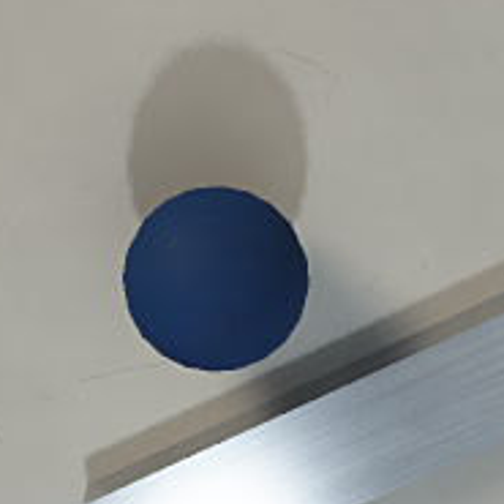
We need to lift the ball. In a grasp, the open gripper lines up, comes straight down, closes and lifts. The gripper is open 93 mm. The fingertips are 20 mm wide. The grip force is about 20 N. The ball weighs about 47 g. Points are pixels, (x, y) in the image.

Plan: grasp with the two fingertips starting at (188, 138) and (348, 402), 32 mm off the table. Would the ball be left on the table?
No.
